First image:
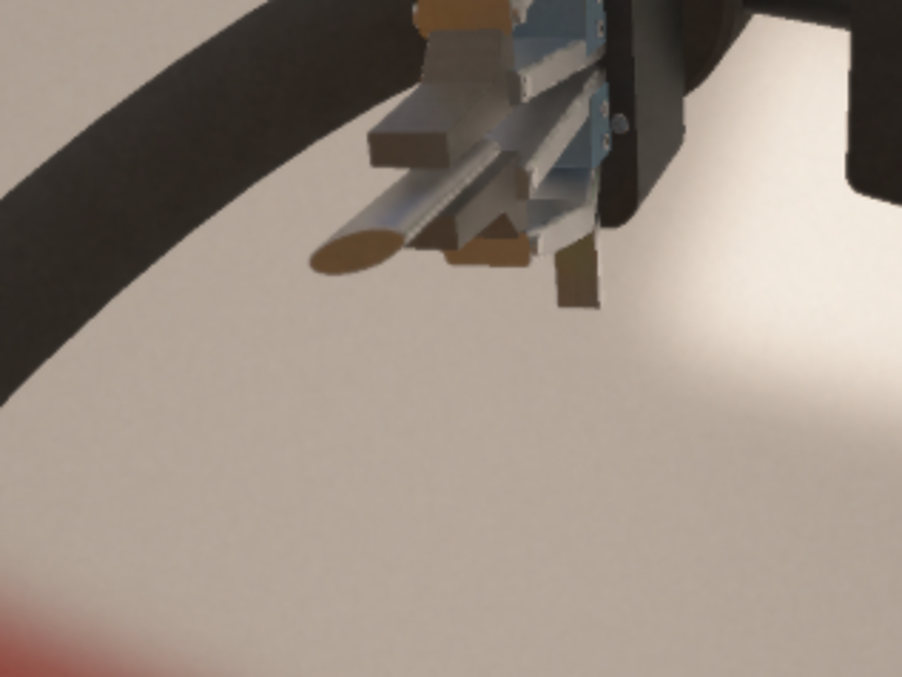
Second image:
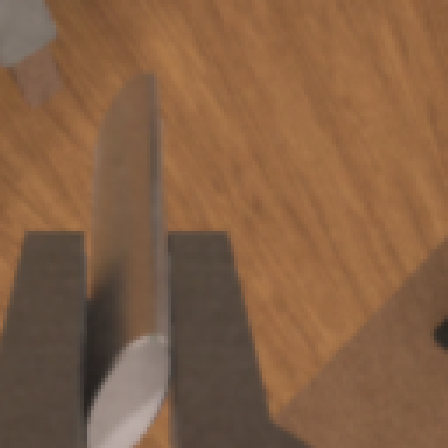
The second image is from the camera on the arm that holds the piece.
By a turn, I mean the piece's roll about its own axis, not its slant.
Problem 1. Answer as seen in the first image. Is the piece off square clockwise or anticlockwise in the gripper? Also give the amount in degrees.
Anticlockwise, 18°
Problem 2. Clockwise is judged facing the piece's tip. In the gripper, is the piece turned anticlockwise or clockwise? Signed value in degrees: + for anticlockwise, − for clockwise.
18
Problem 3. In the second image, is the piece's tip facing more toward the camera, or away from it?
Away
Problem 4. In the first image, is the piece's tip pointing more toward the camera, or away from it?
Toward
